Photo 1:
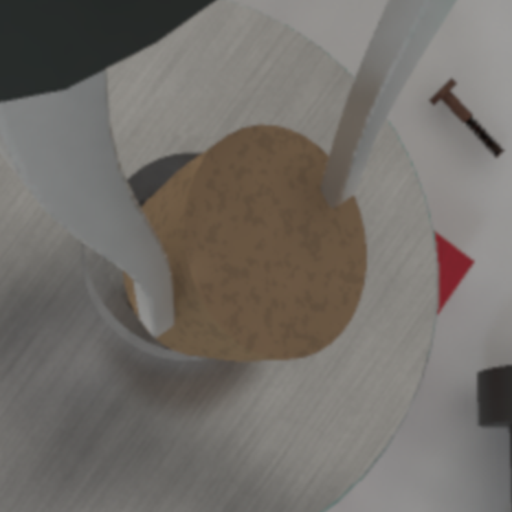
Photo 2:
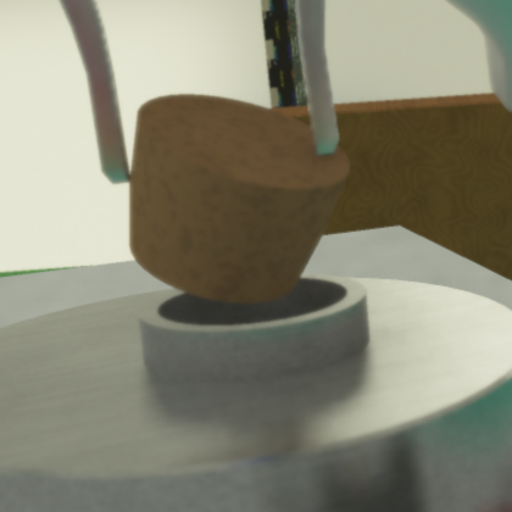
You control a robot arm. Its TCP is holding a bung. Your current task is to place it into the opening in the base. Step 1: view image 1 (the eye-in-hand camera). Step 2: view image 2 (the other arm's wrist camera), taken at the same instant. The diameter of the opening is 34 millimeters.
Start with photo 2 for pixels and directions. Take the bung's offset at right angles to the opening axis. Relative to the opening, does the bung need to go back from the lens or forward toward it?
Back from the lens, 5.1 mm.
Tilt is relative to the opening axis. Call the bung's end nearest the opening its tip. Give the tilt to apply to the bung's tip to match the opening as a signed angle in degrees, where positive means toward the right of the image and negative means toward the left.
+18°
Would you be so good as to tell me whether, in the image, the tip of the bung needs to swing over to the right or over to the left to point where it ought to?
It needs to swing 18° over to the right.
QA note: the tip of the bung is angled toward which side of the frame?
Left
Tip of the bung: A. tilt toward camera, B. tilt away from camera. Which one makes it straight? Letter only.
A
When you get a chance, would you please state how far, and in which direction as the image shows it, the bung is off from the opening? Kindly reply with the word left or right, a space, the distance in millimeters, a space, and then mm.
left 5.8 mm
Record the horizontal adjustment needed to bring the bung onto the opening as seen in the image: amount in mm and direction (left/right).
5.8 mm right
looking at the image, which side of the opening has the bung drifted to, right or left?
left
